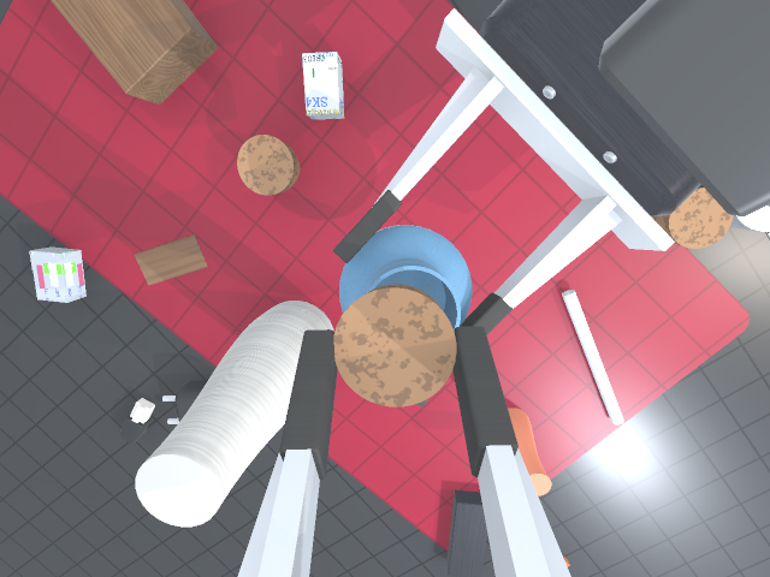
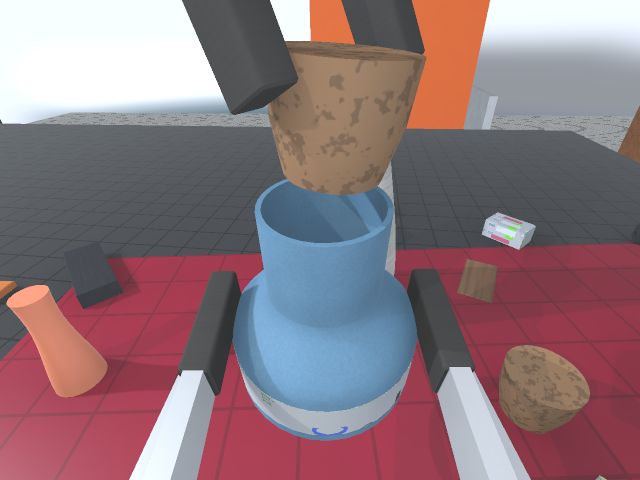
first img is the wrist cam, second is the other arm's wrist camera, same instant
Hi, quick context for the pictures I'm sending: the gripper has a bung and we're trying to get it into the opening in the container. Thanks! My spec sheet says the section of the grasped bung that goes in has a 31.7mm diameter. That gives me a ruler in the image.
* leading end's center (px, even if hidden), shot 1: x=399, y=324
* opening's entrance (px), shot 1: x=411, y=315
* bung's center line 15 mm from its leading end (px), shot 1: x=396, y=336
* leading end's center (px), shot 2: x=332, y=171
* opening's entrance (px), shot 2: x=324, y=203
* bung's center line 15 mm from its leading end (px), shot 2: x=338, y=110
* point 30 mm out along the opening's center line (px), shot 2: x=323, y=75
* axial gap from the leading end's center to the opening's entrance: 6.9 mm
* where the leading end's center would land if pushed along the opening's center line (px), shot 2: x=332, y=195
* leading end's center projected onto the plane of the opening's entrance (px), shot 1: x=398, y=319
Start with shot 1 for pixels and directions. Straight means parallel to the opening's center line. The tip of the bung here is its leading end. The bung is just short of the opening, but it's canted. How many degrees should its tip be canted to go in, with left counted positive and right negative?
+4.8°
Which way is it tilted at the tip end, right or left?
right
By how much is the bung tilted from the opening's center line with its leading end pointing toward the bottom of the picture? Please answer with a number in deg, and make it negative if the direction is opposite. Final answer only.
1.1
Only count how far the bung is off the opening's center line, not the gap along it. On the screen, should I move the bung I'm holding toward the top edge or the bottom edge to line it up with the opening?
top
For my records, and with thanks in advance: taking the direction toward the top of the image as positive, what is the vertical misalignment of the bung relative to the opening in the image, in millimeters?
-1.6 mm
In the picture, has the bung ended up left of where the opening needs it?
Yes
